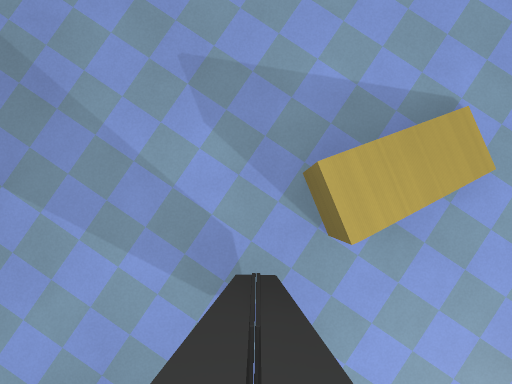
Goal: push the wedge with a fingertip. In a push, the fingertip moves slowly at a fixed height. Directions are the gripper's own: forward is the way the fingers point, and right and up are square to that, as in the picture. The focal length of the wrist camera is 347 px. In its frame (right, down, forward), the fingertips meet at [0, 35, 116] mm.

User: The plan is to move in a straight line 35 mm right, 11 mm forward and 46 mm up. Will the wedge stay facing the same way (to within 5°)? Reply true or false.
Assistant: false

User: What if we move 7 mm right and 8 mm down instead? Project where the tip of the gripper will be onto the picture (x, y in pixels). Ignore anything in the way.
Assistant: [276, 320]
